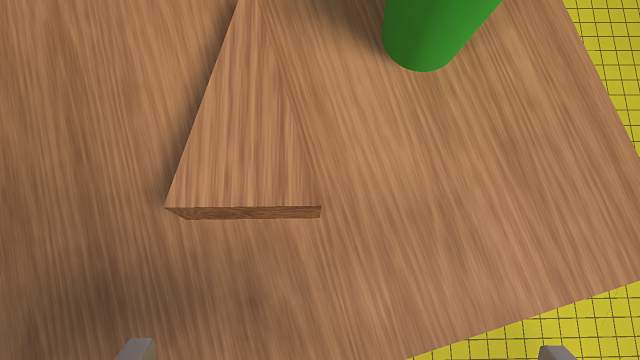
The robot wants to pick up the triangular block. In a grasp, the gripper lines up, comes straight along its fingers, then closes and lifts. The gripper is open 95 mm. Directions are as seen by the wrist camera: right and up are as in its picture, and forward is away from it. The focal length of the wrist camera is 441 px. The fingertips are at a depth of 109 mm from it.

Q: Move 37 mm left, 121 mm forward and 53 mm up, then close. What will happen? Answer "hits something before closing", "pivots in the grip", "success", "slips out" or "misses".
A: success

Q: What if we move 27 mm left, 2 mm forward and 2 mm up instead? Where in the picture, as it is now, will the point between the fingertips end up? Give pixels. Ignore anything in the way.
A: (241, 339)

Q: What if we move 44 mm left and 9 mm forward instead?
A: (181, 339)
